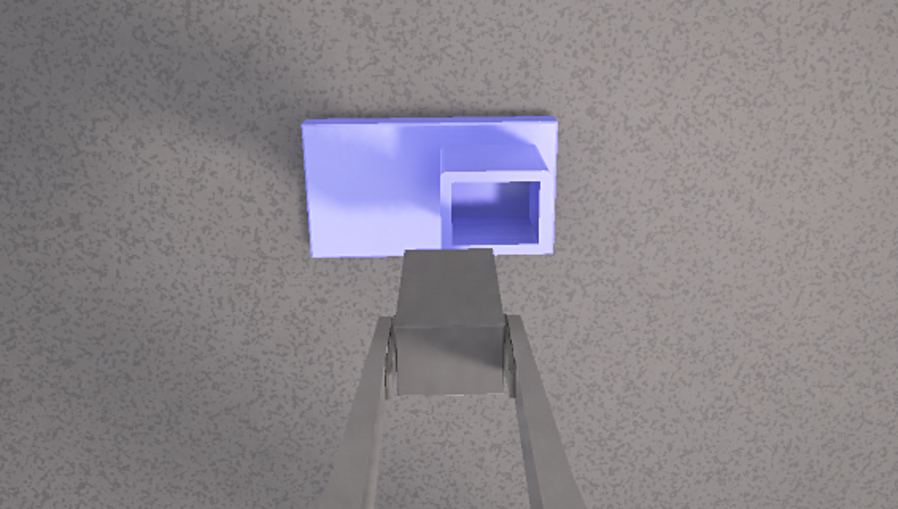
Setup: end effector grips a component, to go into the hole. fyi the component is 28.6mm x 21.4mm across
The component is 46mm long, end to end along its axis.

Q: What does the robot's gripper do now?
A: Move the component 18.1 mm right and 12.4 mm to the near side. Then slide it straight in.
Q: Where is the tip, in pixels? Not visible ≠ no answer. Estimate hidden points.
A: [449, 277]
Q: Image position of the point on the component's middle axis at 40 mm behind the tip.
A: [450, 349]
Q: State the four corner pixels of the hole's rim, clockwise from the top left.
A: [451, 182], [540, 181], [538, 244], [452, 245]
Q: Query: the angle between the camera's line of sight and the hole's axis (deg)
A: 22°
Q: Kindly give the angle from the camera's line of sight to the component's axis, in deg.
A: 28°
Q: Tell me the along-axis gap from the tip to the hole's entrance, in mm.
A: 20.5 mm
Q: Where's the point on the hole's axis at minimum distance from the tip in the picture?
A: [500, 237]
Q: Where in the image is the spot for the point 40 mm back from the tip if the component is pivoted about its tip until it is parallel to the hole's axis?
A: [450, 347]
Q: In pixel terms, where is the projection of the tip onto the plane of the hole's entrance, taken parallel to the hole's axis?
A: [448, 251]
